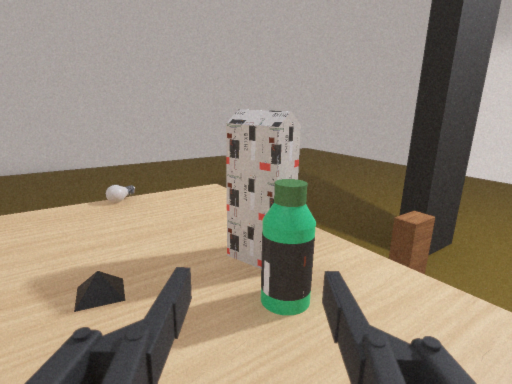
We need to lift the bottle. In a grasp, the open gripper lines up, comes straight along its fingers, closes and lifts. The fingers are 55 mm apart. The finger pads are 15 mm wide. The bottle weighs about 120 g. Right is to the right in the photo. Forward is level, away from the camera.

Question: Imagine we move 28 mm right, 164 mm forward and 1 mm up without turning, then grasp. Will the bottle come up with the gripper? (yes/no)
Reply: yes
